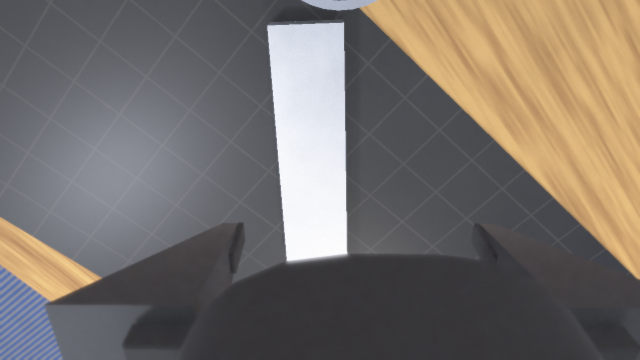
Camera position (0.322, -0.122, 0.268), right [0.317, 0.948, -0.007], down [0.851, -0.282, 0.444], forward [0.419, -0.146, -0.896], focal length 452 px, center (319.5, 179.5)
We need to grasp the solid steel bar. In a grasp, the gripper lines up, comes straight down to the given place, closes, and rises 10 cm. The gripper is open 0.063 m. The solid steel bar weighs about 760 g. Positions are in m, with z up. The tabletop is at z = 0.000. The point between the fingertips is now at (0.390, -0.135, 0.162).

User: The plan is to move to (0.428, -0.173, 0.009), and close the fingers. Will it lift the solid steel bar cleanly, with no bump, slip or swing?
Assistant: Yes.
